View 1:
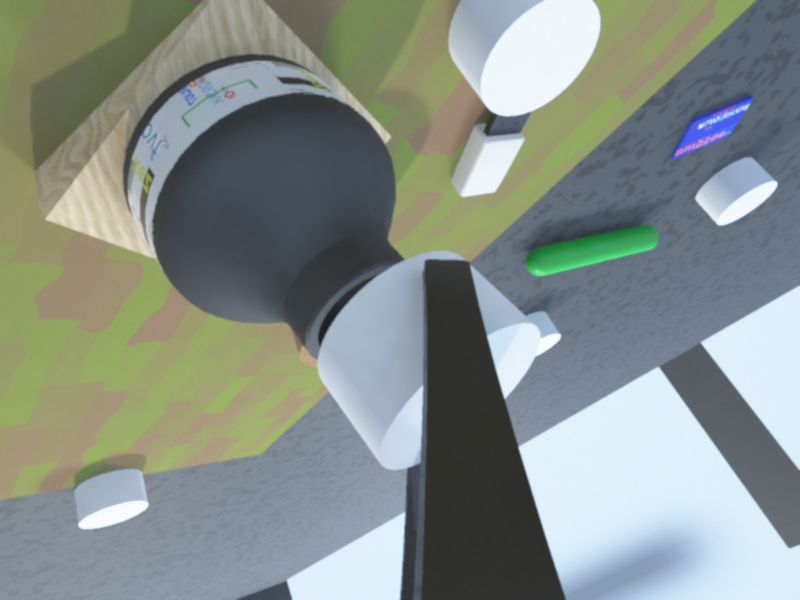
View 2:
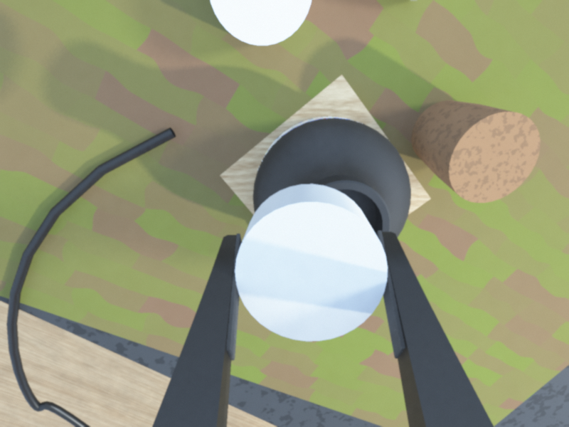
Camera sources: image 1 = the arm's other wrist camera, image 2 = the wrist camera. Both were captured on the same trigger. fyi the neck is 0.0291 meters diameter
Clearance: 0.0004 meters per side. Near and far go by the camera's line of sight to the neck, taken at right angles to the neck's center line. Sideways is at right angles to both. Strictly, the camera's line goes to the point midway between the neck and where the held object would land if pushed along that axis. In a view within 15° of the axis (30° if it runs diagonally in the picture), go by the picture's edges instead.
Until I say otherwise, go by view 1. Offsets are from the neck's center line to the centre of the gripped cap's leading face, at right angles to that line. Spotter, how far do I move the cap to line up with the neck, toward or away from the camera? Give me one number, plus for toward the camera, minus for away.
-11.0 mm
